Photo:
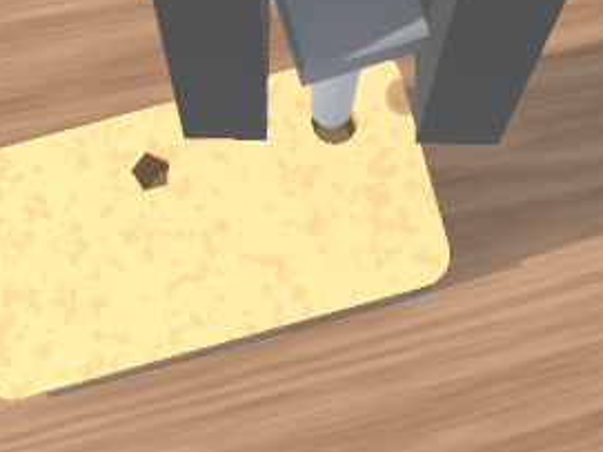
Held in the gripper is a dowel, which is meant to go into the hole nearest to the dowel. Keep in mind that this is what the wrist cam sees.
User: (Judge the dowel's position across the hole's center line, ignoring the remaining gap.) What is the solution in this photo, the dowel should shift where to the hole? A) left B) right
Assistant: B

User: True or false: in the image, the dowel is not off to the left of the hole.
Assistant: False

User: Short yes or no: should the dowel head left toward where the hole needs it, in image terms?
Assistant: No
